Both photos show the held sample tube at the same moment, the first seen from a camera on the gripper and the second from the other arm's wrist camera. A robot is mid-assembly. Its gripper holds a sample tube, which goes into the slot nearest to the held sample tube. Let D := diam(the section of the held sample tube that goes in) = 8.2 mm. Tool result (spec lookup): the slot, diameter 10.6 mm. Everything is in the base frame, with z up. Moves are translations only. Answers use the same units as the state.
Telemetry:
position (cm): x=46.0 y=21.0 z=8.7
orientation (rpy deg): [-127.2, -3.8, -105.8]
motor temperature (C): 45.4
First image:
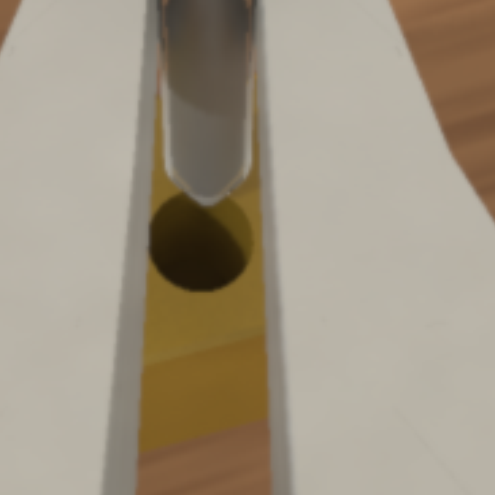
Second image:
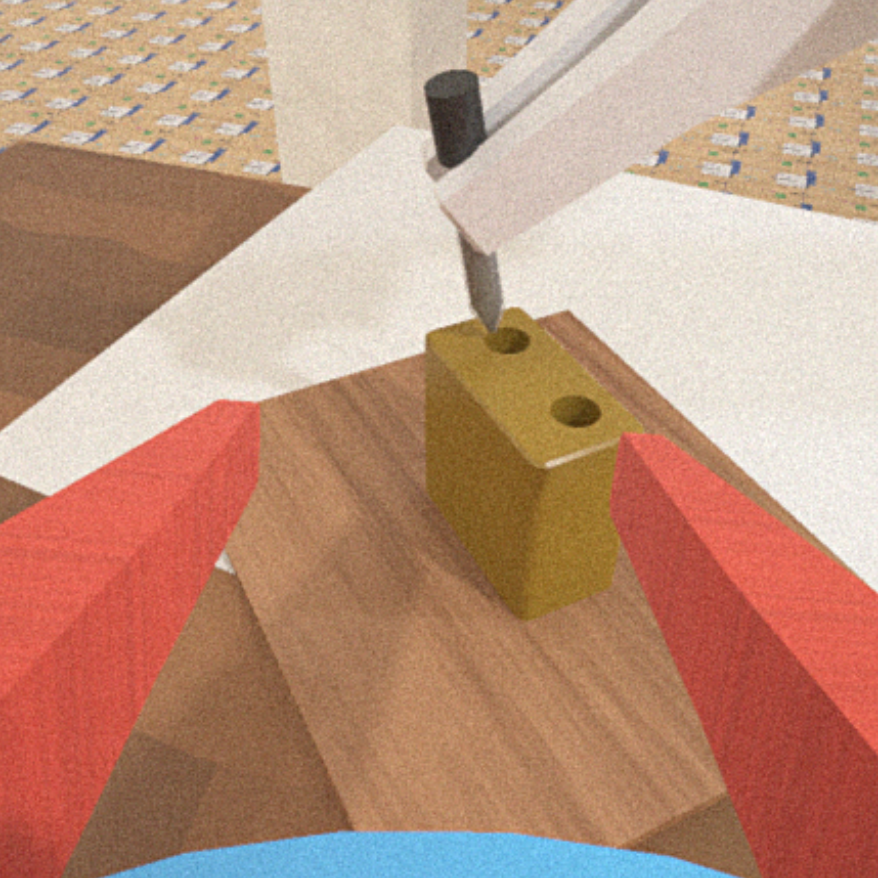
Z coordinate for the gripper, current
8.7
